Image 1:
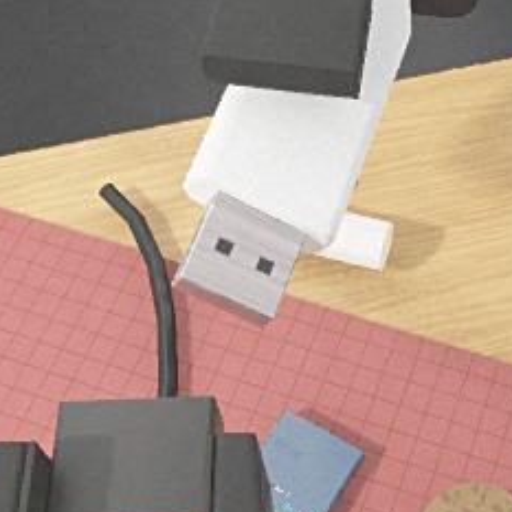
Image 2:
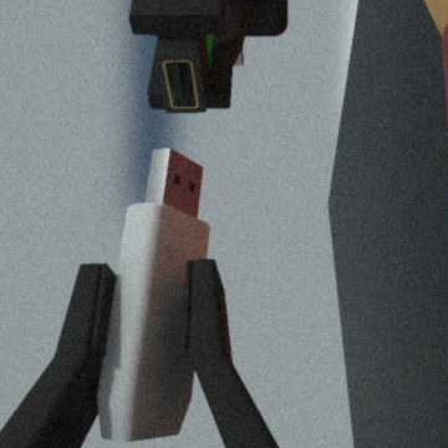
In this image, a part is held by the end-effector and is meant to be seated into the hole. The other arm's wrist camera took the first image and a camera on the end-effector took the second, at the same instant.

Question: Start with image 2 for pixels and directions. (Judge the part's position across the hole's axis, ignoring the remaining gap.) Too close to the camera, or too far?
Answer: Too far.

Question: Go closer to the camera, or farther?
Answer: Closer.

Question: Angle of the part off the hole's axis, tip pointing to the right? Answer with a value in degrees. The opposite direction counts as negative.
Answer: 0.6

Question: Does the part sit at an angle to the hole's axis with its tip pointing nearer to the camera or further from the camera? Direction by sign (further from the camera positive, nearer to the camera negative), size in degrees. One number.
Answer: -20.1

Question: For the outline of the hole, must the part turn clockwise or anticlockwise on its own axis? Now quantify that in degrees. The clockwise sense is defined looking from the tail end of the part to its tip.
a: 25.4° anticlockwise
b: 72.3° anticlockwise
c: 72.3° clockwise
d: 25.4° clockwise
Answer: d

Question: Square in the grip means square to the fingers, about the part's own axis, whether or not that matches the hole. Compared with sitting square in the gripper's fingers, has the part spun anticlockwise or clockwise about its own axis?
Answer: Anticlockwise
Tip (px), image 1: [222, 304]
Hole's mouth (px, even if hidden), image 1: [144, 414]
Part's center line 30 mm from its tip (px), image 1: [306, 99]
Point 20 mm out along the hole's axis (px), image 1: [157, 257]
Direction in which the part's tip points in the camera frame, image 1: [-0.29, 0.86, -0.41]
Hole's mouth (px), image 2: [181, 85]
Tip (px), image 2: [178, 158]
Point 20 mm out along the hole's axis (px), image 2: [171, 159]
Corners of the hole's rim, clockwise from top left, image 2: [164, 62], [190, 62], [196, 106], [173, 106]
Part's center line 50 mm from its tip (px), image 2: [143, 426]
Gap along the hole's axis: 13.2 mm
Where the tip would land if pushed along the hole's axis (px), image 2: [184, 112]
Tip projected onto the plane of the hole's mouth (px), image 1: [217, 410]

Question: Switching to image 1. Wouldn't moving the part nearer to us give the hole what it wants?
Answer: No
